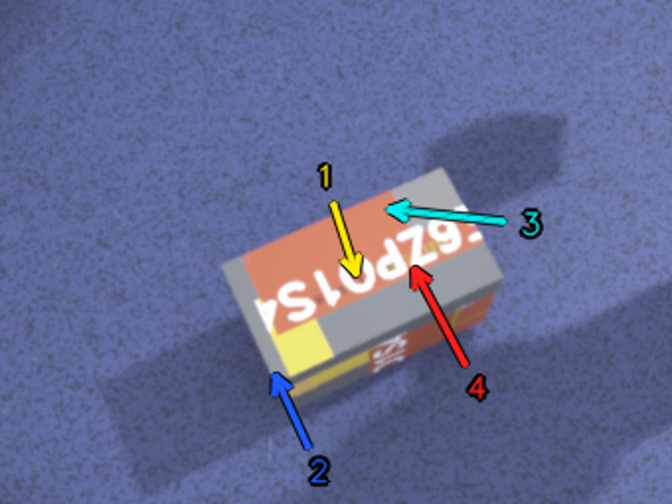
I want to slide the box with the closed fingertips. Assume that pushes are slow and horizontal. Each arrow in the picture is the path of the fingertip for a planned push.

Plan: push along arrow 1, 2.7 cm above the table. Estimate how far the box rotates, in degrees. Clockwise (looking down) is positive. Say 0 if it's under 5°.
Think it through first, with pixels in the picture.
The push goes from (333, 204) to (356, 273).
In the picture, it goes mostly down.
The center of mass is at (363, 295).
The push's line passes through the center of mass.
Pushing down, through the center of mass, slides it with almost no turn.
Answer: 0
